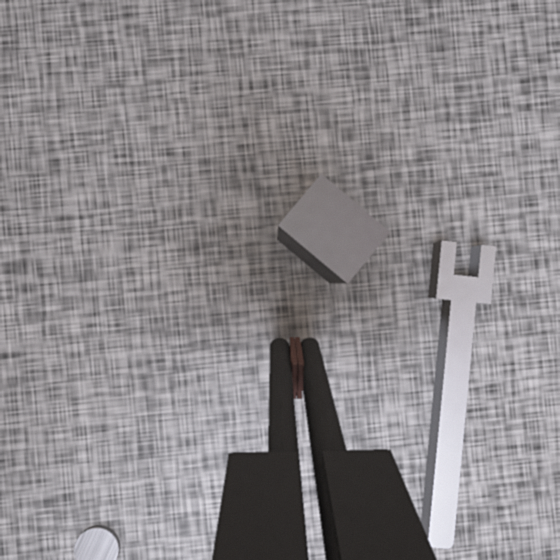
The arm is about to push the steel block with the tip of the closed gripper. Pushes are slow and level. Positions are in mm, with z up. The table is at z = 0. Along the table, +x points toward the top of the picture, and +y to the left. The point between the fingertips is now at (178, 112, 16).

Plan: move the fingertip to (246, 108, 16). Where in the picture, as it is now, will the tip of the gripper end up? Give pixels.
(302, 220)

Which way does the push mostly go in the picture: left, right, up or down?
up

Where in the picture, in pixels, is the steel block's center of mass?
(325, 236)

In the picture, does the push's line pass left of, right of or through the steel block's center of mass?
Left of it

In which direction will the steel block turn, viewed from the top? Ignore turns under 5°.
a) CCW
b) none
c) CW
c
